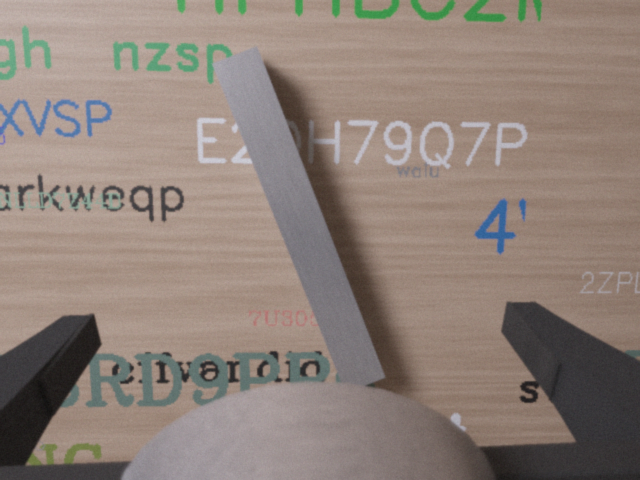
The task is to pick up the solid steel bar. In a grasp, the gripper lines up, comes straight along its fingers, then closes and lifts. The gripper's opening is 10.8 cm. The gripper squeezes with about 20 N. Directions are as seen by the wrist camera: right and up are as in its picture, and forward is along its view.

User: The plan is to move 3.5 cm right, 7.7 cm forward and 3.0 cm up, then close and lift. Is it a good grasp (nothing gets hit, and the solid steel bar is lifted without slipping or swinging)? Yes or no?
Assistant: Yes

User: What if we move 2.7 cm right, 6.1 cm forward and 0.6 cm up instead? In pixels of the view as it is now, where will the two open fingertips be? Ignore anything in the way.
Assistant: [242, 284] and [506, 277]

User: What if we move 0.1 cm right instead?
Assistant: [102, 328] and [506, 316]

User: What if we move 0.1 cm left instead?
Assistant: [95, 328] and [500, 316]
